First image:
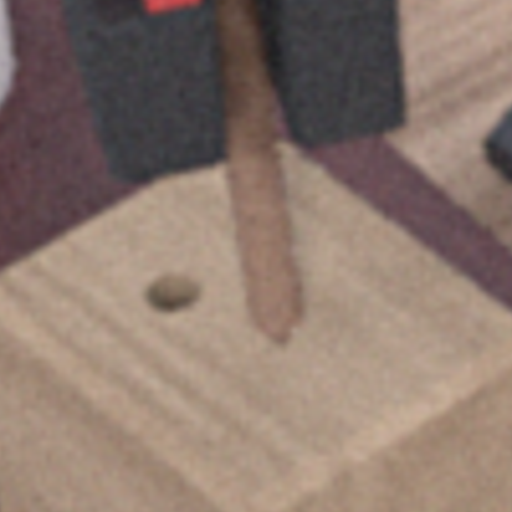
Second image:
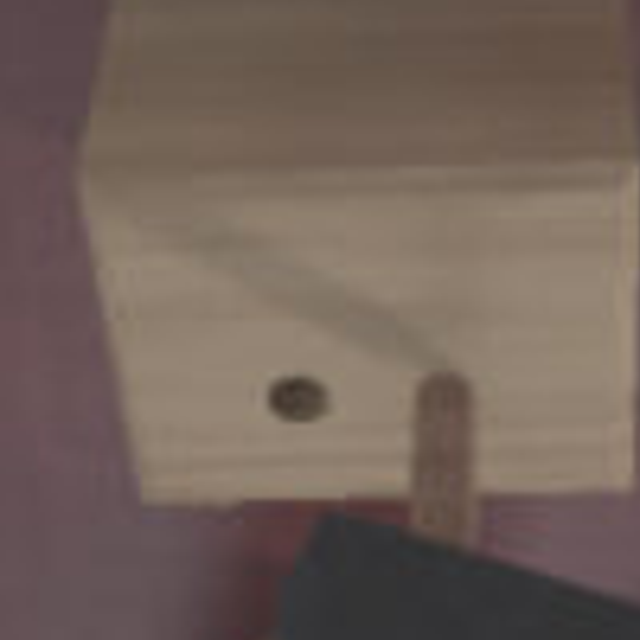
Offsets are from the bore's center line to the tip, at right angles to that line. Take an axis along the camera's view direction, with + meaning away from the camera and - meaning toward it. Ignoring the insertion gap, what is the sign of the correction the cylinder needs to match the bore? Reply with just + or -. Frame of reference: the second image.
+
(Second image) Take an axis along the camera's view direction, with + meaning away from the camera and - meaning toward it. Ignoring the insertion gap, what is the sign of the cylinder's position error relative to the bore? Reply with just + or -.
-
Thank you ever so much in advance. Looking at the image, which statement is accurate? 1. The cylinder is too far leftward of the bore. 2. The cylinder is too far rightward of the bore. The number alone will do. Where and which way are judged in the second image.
2
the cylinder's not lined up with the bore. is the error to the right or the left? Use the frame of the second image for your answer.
to the right
